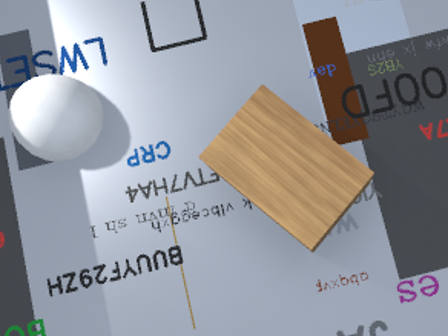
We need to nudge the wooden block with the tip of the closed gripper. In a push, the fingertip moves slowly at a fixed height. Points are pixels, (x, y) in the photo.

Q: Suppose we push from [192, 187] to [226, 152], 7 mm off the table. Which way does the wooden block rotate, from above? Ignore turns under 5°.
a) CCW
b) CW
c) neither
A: b
